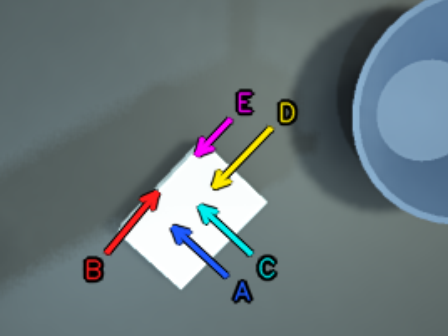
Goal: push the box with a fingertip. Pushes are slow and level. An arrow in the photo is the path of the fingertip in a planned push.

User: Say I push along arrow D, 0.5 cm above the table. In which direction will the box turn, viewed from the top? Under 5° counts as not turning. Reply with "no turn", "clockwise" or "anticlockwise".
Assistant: no turn
